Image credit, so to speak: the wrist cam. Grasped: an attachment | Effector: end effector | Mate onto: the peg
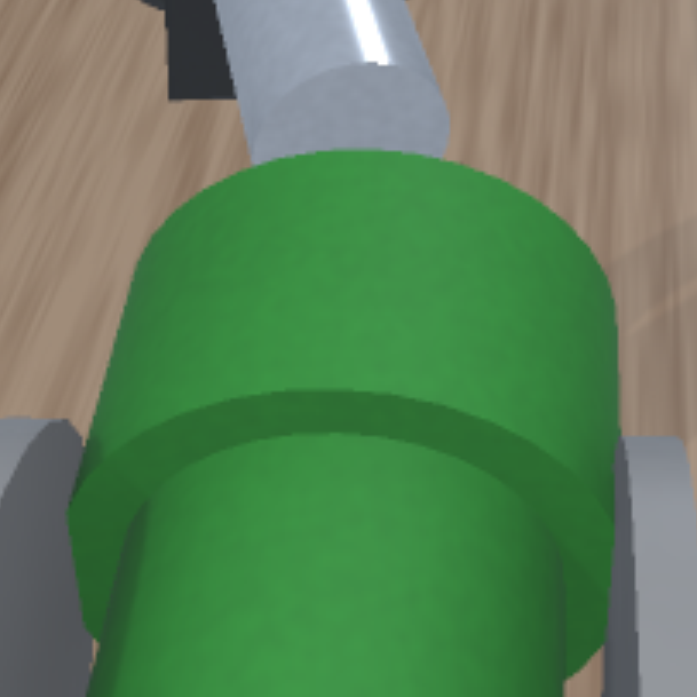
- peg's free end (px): [352, 144]
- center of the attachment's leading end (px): [374, 324]
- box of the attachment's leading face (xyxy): [129, 144, 616, 480]
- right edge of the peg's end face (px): [447, 111]
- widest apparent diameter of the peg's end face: 203 px
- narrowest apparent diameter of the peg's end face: 152 px
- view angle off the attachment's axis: 50 degrees
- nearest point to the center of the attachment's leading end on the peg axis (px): [407, 319]
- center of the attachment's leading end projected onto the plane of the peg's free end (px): [323, 148]
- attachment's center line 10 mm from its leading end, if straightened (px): [429, 515]
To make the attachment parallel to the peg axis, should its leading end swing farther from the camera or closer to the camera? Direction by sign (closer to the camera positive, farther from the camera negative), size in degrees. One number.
0
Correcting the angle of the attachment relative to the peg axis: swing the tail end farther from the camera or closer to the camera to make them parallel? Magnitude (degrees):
0 degrees
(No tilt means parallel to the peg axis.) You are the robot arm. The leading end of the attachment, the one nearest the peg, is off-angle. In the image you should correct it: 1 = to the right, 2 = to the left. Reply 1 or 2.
2
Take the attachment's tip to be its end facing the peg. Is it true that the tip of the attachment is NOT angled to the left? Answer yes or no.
yes
